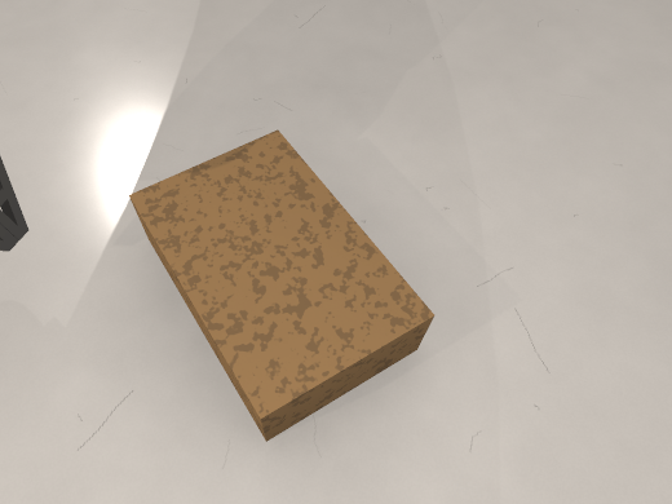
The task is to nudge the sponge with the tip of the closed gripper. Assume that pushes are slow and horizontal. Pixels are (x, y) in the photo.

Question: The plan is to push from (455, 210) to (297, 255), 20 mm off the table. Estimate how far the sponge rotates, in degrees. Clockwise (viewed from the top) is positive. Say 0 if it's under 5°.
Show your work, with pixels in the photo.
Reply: In the photo, it goes mostly left.
The center of mass is at (272, 272). Projected to the push's height, it's at (271, 263).
The push's line passes through the center of mass.
Pushing left, through the center of mass, slides it with almost no turn.
Answer: 0
